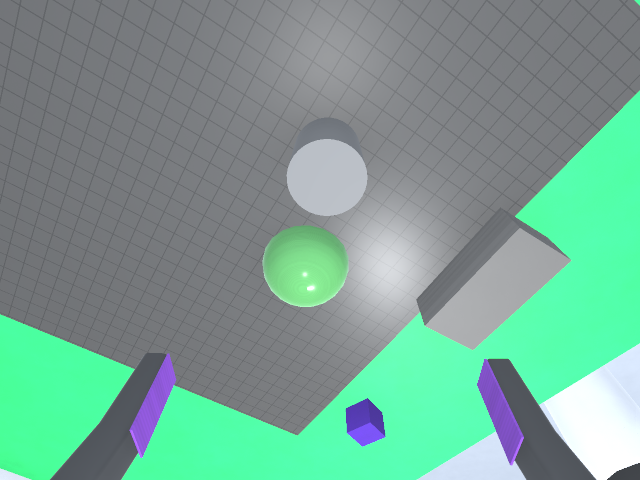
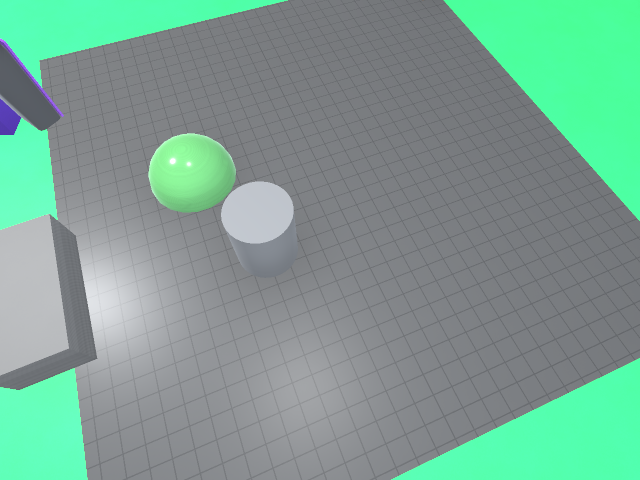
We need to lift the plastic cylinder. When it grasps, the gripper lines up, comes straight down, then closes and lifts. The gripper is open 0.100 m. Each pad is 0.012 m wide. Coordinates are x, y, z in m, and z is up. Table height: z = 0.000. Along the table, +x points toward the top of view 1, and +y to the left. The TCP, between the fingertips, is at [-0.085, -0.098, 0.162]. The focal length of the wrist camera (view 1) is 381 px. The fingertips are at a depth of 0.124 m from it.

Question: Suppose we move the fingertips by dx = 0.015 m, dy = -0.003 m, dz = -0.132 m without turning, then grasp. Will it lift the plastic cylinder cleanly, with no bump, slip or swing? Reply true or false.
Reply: true
